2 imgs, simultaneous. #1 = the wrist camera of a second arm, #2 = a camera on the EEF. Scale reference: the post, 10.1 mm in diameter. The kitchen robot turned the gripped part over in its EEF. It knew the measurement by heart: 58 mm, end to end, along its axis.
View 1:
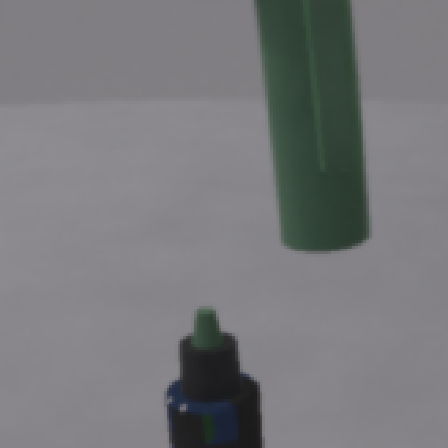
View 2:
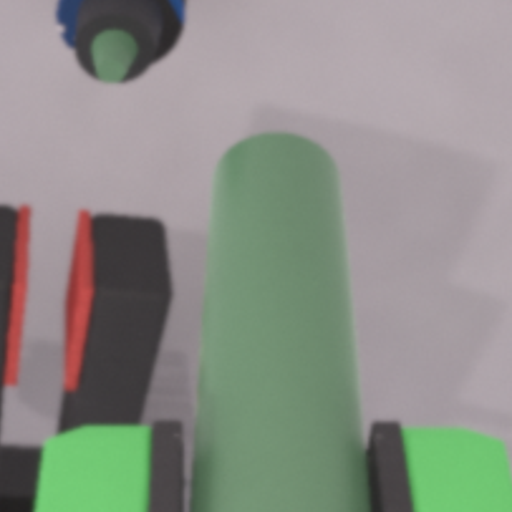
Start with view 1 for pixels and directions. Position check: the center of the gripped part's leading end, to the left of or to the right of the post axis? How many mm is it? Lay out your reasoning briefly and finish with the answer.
Leading end at (325, 238), post at (205, 310)
Gap along the axis ≈ 11.0 mm
Pushed straight on, it lands at (328, 308)
Its miss has a component of 123.4 px to the right
Scale that way ≈ 6.58 px/mm
Offset = 123.4 / 6.58 = 18.8 mm
Final answer: right, 18.8 mm
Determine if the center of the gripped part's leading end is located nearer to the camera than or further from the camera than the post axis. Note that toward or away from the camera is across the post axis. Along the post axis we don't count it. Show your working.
View 1: leading end at (325, 238), post at (205, 310)
View 2: leading end at (276, 184), post at (110, 71)
Let g be the gap along the axis, d the offset away from view 1's camera, and s the offset to the right in view 1
s ≈ 18.7 mm
In view 1 it looks 9.0 mm out along the axis: 0.93 g + 0.36 d - 0.03 s = 9.0
In view 2 it looks 8.6 mm out along the axis: 0.49 g - 0.87 d + 0.07 s = 8.6
Solving: g = 11.1 mm, d = -2.1 mm
Final answer: nearer
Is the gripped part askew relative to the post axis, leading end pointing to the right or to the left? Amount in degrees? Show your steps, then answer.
Leading end at (325, 238)
30 mm back along its center line: (306, 33)
If it were straight, that would be at (315, 32)
The difference has a component of 9.0 px to the left
At about 7.25 px/mm, that's 9.0 / 7.25 = 1.2 mm
Its rear end leans asin(1.2 / 30) = 2° that way, so its leading end points to the right
Final answer: right, 2°
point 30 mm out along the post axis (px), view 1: (187, 116)
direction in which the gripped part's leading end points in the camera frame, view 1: [0.13, 0.90, 0.42]
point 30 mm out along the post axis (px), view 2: (82, 245)
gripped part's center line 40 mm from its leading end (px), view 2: (279, 499)
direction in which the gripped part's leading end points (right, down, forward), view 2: [0.04, -0.80, 0.60]
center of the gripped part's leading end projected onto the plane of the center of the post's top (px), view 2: (271, 128)
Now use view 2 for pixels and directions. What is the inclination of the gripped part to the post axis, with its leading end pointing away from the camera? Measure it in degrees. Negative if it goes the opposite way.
0
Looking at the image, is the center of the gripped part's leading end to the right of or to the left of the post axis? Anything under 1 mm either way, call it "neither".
right
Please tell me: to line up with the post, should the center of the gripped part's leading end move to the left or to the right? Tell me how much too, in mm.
left, 17.6 mm
